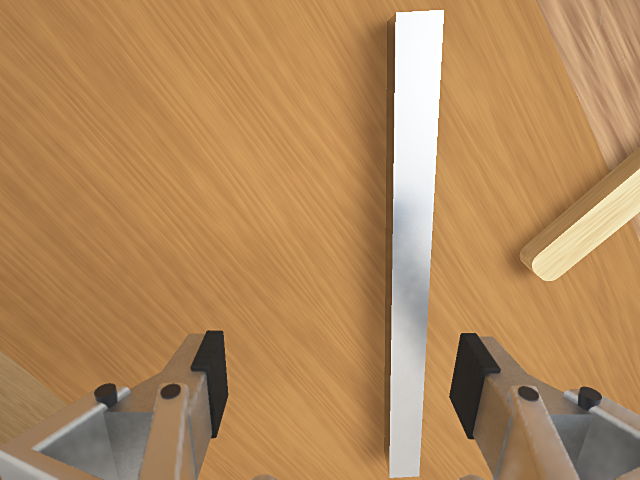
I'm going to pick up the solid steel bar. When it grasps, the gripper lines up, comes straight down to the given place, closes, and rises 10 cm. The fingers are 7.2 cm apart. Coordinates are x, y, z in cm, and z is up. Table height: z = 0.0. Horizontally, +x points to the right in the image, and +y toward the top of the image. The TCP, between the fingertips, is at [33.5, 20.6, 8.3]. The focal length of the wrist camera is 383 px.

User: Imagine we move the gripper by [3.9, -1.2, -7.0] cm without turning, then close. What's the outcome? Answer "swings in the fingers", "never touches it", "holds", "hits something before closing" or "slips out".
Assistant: holds
